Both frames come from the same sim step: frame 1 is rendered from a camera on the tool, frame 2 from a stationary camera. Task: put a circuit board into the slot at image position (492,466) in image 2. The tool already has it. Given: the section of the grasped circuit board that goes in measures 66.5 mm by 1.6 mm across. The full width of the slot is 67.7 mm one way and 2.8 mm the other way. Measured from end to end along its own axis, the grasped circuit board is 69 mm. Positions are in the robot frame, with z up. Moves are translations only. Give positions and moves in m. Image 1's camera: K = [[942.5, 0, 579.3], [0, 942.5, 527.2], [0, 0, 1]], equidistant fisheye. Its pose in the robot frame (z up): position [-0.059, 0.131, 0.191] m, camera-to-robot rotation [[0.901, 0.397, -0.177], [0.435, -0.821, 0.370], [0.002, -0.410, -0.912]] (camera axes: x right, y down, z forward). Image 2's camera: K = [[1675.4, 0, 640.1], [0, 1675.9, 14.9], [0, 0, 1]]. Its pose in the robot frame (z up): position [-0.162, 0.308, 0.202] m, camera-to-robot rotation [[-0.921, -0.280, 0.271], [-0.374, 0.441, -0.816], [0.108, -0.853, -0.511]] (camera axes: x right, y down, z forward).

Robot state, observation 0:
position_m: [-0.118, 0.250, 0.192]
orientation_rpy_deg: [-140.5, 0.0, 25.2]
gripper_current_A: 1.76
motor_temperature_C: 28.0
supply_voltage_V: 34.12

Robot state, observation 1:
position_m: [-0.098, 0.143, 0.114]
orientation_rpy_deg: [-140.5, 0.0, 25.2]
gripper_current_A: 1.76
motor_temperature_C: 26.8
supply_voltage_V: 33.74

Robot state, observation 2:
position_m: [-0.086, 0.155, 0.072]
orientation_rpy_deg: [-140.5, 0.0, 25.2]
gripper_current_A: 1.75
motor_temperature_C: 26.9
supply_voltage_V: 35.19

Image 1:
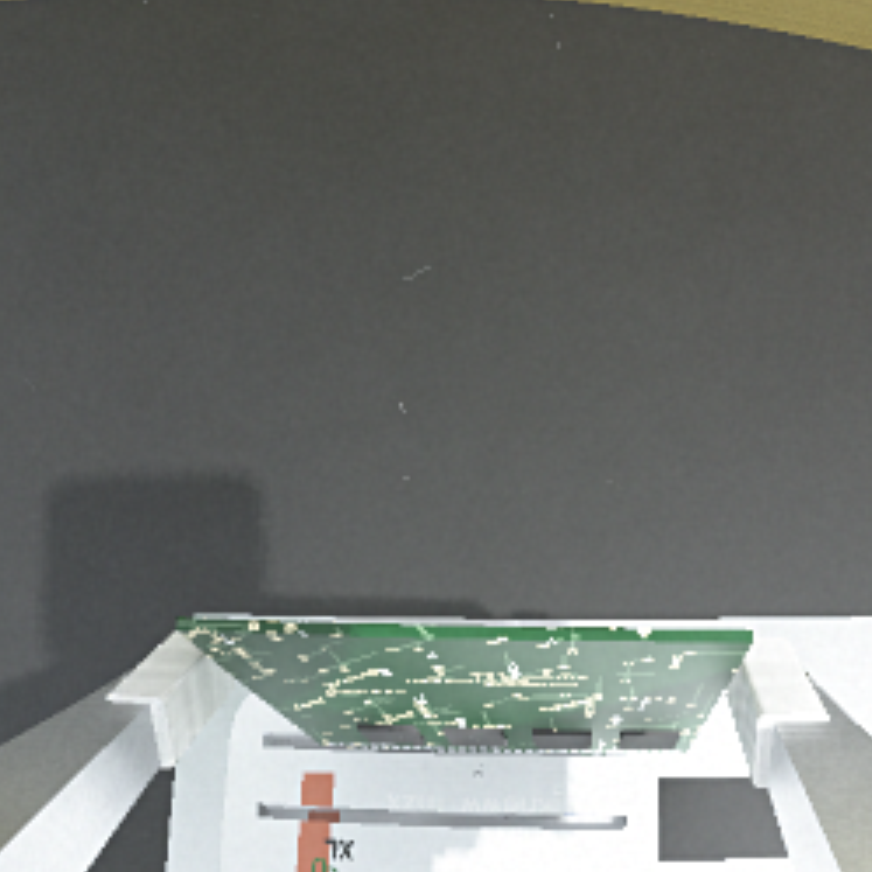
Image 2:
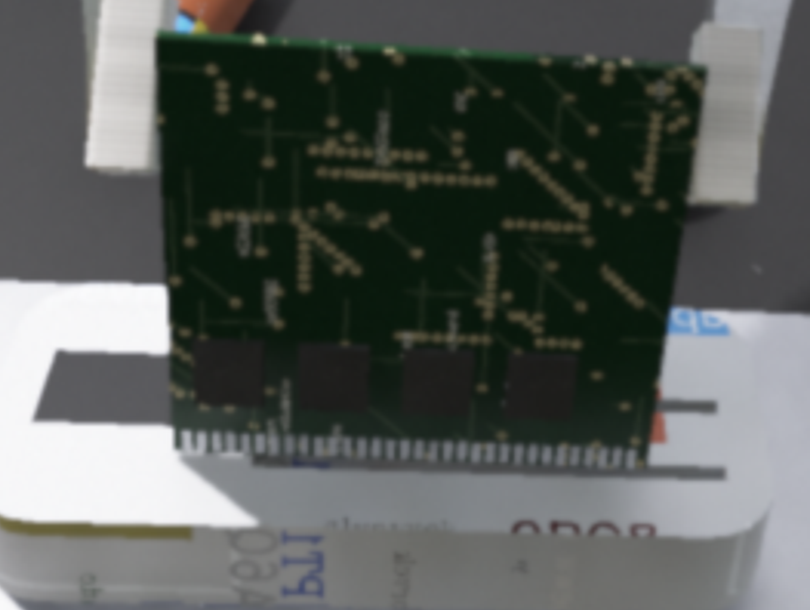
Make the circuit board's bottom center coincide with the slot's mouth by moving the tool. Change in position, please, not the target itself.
[-0.010, -0.005, -0.001]
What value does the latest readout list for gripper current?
1.75 A
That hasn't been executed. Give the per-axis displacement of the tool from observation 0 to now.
[0.032, -0.095, -0.120]
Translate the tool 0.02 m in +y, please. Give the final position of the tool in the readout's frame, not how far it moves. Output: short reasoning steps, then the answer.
Now at [-0.086, 0.155, 0.072]
Move by [0.000, 0.020, 0.000]
x: -0.086 + 0.000 = -0.086
y: 0.155 + 0.020 = 0.175
z: 0.072 + 0.000 = 0.072
Answer: [-0.086, 0.175, 0.072]
